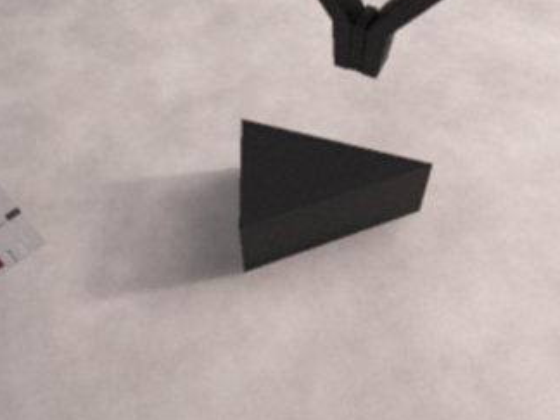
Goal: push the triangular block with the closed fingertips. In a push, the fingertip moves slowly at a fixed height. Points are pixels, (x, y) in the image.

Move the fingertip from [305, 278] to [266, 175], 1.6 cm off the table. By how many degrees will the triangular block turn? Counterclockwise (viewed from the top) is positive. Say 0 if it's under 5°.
-55
